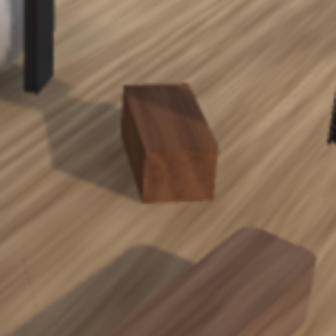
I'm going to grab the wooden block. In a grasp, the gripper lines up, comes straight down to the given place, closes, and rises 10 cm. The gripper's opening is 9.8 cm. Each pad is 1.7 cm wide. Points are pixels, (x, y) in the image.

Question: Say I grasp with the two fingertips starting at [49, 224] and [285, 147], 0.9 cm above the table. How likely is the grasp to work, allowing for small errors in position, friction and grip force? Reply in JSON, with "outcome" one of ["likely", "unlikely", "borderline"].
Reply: {"outcome": "unlikely"}
